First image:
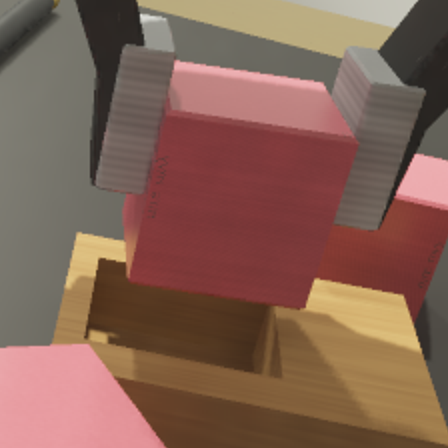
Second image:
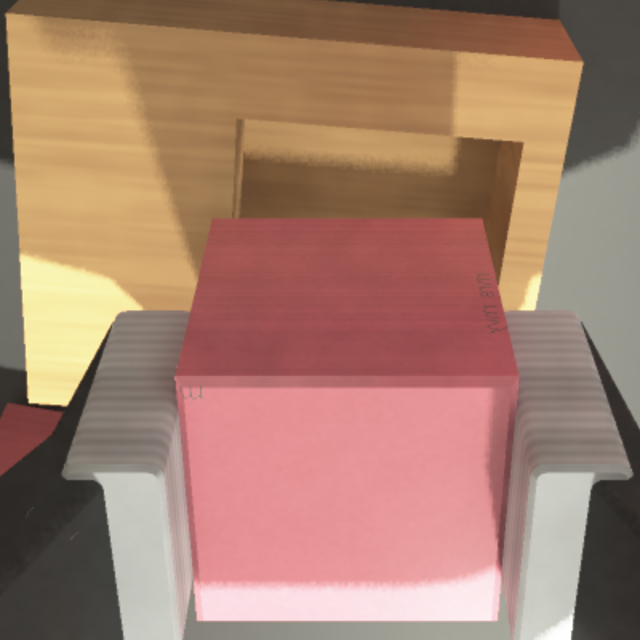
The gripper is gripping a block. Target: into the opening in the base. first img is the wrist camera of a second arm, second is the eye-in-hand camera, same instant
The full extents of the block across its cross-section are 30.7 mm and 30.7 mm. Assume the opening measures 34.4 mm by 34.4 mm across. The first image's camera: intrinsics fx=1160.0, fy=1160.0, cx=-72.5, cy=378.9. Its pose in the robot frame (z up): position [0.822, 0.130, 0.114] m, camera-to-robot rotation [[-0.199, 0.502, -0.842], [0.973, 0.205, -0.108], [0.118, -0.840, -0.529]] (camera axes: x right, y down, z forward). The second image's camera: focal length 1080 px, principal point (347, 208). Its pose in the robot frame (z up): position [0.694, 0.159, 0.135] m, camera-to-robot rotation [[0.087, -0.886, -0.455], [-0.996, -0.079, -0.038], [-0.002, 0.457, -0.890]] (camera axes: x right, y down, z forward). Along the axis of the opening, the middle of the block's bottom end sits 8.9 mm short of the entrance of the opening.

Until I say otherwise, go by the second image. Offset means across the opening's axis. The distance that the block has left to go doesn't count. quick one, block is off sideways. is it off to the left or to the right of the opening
to the left
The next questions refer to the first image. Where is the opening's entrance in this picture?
(183, 313)
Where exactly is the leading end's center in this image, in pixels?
(206, 260)
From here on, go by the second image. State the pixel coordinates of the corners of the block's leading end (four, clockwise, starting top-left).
(219, 221), (474, 221), (461, 423), (232, 423)
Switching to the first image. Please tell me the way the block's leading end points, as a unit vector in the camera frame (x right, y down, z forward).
[-0.12, 0.84, 0.52]
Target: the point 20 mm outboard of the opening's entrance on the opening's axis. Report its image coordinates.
(210, 214)
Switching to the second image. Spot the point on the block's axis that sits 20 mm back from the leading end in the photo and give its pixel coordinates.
(347, 435)
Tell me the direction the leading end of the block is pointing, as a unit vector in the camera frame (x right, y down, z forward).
[0.00, -0.46, 0.89]
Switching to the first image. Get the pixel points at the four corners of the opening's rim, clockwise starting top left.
(98, 257), (272, 291), (283, 379), (84, 338)
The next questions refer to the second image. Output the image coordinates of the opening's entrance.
(367, 255)
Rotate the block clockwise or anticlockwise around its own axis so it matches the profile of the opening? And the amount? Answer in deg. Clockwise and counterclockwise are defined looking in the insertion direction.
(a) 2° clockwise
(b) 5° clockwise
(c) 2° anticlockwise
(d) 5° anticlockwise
b
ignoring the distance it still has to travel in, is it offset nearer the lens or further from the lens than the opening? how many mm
further from the lens, 4.9 mm
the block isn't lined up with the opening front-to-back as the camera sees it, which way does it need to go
forward, toward the camera
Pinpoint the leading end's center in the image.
(347, 327)
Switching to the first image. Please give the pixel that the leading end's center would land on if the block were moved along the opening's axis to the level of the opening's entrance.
(195, 303)
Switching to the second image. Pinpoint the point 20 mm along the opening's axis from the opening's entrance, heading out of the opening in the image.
(369, 345)
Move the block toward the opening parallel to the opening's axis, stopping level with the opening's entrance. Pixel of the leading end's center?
(347, 289)
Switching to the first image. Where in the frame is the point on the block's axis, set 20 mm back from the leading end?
(234, 158)
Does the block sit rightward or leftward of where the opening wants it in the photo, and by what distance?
Rightward, 1.5 mm
